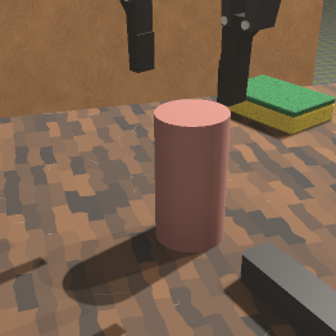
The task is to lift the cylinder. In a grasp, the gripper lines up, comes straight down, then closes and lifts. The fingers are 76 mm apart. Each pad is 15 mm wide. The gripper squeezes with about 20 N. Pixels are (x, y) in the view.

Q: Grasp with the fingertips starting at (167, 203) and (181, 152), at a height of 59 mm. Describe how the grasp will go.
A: A finger hits the cylinder on the way in.
